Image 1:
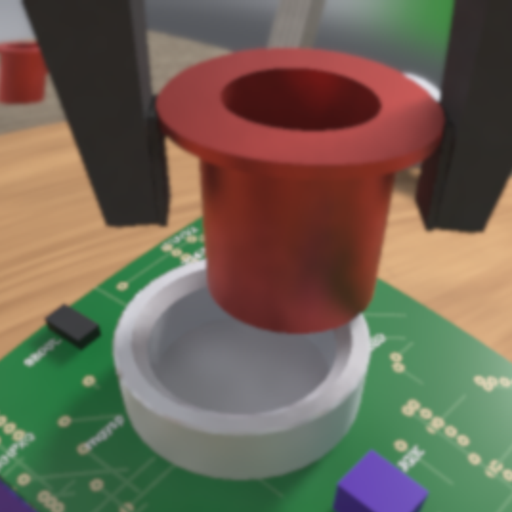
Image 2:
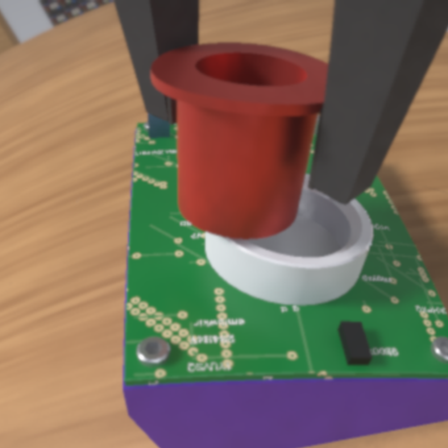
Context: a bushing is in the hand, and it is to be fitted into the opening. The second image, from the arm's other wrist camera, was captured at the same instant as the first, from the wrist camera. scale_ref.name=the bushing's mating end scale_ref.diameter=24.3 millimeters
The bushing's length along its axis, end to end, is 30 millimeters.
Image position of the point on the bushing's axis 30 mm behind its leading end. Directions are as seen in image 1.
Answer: (301, 98)
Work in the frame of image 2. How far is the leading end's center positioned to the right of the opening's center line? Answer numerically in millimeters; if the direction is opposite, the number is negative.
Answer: -11.2
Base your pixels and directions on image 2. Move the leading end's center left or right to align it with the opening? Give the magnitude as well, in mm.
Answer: right, 11.2 mm
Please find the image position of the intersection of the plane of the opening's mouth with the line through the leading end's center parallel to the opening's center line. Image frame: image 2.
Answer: (237, 212)
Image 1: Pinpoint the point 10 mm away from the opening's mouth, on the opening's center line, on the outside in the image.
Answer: (240, 280)
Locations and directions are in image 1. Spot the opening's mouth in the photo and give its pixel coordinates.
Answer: (241, 332)
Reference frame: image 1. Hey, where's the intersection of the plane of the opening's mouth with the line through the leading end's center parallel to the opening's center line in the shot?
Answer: (290, 288)
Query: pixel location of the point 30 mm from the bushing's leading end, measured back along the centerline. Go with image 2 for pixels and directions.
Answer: (251, 68)
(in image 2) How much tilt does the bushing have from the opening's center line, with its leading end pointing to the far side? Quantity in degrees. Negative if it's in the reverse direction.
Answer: 0
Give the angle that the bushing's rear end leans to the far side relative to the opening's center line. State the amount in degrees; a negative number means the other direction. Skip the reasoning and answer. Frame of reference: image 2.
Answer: 0
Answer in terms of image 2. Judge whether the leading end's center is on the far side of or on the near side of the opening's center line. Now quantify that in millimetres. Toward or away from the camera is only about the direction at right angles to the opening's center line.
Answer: near side, 3.7 mm
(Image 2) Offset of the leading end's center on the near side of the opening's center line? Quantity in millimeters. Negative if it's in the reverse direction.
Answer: 3.7
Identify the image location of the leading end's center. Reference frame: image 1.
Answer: (291, 277)
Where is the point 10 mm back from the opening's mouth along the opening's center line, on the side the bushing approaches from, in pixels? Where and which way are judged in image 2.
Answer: (299, 172)
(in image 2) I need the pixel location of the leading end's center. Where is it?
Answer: (238, 203)
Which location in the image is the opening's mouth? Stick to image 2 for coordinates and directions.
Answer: (291, 210)
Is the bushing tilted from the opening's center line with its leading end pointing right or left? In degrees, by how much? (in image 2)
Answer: 0°
